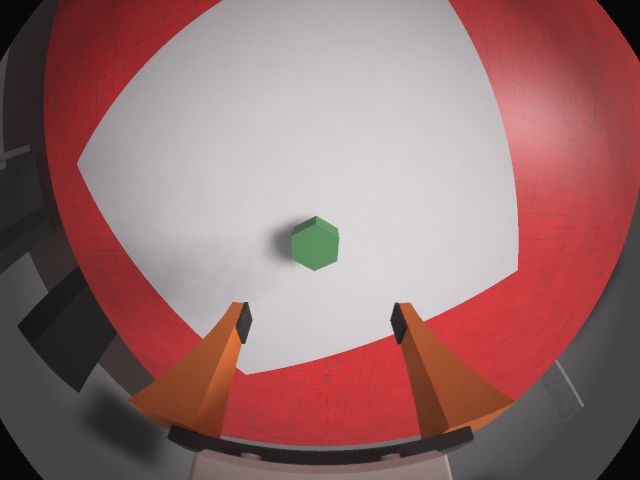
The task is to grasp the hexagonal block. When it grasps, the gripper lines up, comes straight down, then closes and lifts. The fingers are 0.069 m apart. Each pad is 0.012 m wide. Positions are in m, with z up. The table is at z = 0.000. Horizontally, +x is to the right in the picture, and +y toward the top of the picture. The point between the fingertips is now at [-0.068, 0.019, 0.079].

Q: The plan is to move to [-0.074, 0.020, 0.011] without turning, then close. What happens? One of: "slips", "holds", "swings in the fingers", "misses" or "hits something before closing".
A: holds

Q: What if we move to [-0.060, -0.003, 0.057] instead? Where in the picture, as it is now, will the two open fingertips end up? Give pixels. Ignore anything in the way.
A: [277, 312] and [389, 312]

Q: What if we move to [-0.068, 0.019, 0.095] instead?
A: [241, 337] and [400, 337]
